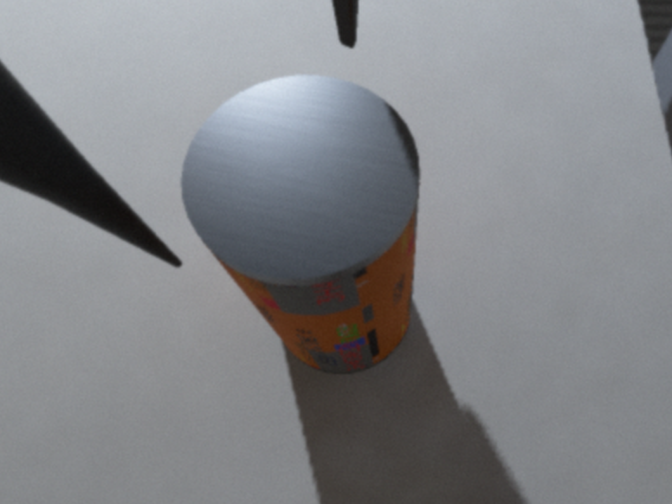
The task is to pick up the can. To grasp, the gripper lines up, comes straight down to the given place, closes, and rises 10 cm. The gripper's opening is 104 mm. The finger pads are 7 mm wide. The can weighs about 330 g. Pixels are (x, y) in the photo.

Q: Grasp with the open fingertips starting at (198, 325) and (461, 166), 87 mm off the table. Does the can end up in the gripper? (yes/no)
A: yes
